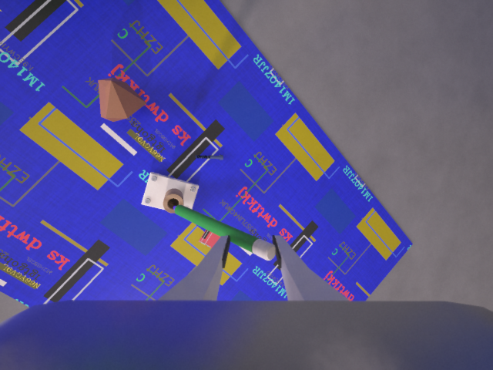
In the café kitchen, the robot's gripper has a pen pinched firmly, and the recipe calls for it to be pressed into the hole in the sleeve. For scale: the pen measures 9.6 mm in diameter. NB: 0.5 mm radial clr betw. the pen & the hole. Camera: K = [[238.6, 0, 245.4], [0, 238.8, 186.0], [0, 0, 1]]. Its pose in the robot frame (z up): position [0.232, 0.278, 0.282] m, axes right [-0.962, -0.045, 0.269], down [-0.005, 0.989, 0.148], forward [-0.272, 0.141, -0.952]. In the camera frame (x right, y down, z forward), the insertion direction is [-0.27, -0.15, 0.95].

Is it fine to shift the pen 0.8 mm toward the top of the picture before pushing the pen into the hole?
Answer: No. Tilt the pen's back end 27° left and 2° toward the top of the picture, pivoting on its leading end. Then make that move, and push it straight in.
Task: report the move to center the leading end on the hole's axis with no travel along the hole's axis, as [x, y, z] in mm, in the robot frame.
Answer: [-0.1, -0.8, 0.0]
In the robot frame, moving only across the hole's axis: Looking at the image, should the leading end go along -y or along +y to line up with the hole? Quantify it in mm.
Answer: 0.8 mm -y
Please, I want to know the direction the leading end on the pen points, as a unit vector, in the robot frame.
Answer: [0.46, -0.02, -0.89]
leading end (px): [173, 206]
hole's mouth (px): [173, 203]
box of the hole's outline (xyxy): [167, 198, 178, 208]
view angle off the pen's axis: 30°
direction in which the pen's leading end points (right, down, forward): [-0.68, -0.15, 0.72]
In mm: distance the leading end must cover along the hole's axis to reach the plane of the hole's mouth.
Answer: Unclear from nearly end-on: about 3 to 28 mm. A look from the side would help.
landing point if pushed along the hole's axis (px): [173, 204]
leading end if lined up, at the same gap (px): [173, 205]
